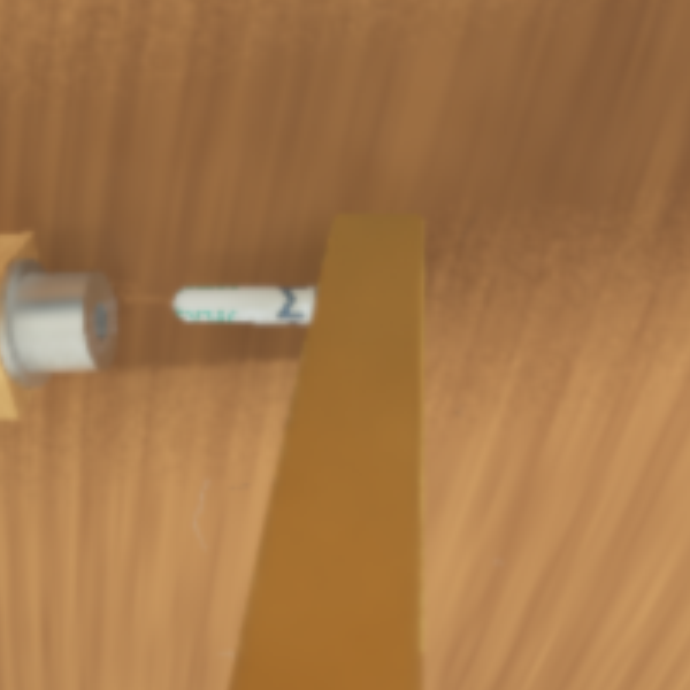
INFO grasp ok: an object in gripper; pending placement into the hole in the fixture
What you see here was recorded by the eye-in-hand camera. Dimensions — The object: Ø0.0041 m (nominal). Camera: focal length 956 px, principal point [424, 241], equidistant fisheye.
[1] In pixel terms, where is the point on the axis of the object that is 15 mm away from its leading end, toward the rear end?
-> [295, 305]
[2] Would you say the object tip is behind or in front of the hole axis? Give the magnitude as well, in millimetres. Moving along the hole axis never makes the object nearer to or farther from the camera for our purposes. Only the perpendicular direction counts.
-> Behind, 1.6 mm
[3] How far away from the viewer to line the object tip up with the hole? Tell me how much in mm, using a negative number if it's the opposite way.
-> -1.6
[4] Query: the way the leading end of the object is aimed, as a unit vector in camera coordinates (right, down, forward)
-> [-1.00, 0.00, 0.00]
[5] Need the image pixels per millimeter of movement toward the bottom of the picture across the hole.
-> 8.1
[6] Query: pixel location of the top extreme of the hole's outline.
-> [99, 302]
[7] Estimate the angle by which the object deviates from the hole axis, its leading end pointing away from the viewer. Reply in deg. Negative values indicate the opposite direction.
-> -2
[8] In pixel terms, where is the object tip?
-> [175, 304]
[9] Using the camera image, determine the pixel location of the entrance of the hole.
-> [100, 321]
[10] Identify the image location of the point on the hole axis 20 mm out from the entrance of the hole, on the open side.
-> [257, 313]
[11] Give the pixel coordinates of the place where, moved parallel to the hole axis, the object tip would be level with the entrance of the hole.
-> [104, 307]
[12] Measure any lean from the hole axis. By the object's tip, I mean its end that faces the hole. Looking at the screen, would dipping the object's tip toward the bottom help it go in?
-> Yes
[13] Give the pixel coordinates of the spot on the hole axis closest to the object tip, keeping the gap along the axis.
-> [172, 317]
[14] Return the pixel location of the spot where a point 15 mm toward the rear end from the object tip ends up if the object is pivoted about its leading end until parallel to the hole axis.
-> [295, 297]
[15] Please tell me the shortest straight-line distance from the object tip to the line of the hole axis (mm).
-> 2.3 mm
